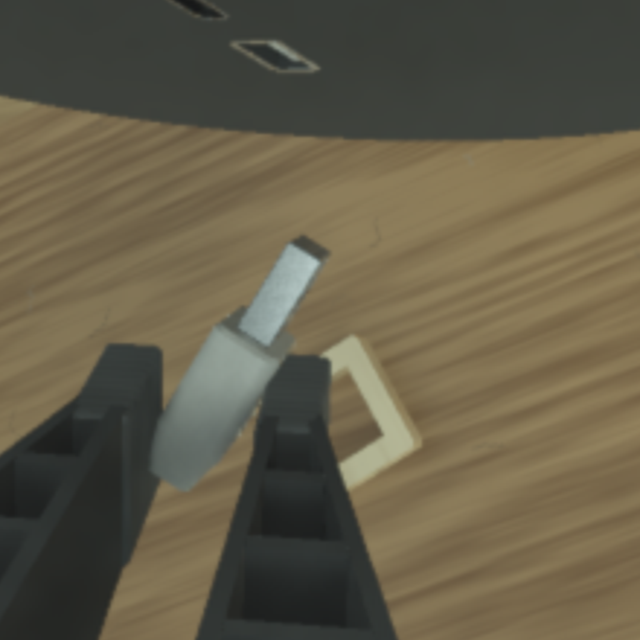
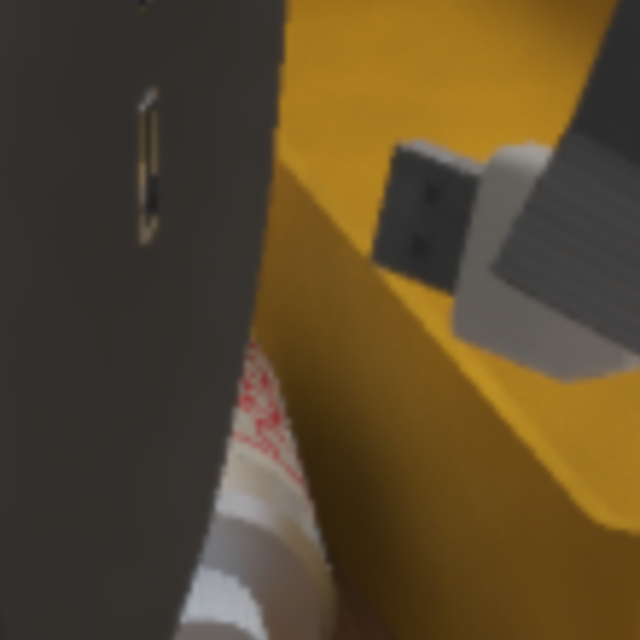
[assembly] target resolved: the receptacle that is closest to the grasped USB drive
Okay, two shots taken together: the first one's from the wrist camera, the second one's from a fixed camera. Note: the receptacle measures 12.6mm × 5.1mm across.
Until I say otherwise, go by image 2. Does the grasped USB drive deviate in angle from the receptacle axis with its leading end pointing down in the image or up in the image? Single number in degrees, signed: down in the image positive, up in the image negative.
-15

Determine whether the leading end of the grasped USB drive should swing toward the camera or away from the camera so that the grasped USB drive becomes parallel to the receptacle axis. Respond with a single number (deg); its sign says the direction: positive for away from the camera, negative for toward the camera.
-26

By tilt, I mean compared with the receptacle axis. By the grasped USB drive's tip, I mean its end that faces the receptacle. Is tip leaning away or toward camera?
away

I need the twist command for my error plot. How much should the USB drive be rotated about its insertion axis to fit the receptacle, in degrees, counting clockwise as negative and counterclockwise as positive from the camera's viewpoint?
19°

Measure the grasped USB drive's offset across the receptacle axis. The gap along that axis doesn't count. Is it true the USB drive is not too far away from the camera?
No

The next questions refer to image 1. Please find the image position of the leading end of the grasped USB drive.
(311, 246)

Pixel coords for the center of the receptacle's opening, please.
(276, 56)

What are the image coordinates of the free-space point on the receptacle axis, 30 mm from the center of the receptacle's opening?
(254, 304)

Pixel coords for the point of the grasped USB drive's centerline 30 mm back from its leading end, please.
(182, 457)

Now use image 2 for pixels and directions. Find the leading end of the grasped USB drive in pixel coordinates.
(394, 201)

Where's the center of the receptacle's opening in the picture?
(148, 165)

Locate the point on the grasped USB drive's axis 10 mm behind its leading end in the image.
(475, 233)

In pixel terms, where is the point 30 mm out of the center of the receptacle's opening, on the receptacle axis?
(462, 183)

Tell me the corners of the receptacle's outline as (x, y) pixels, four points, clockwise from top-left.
(152, 93), (156, 212), (144, 238), (140, 117)

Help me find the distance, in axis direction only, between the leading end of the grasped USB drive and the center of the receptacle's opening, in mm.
23 mm

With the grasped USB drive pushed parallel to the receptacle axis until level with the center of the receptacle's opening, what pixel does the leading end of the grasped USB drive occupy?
(160, 188)

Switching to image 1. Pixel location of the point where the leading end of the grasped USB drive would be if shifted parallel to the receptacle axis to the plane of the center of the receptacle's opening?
(325, 65)

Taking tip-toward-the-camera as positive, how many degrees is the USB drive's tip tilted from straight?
14 degrees
